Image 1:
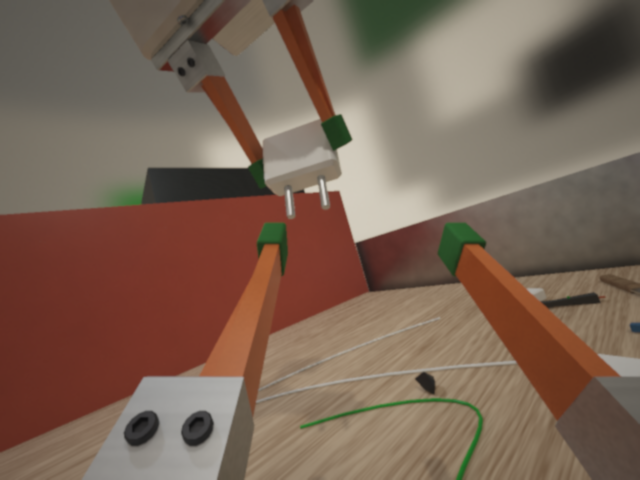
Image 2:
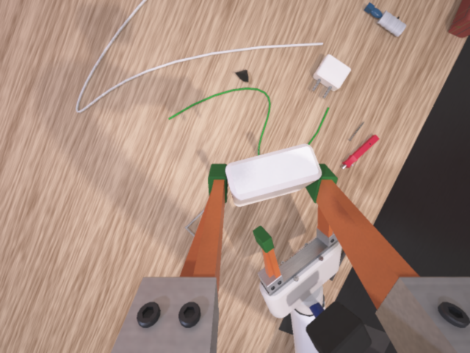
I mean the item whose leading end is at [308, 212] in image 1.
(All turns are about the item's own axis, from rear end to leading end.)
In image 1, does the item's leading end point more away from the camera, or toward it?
toward
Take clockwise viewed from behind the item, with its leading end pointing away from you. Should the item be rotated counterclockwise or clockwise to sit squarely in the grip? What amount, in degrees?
15° clockwise
